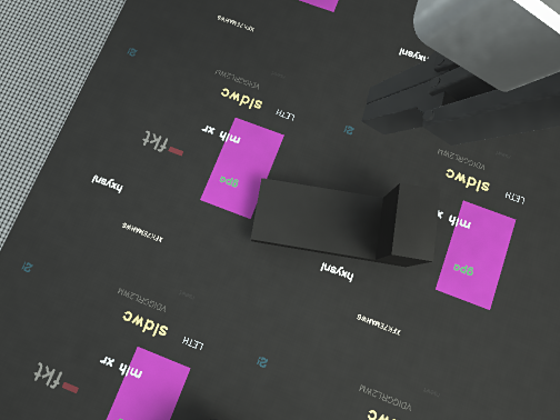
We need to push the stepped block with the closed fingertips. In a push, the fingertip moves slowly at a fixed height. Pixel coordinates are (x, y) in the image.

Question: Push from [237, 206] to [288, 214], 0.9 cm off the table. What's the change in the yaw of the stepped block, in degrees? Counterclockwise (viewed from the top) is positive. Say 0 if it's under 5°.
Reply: 0
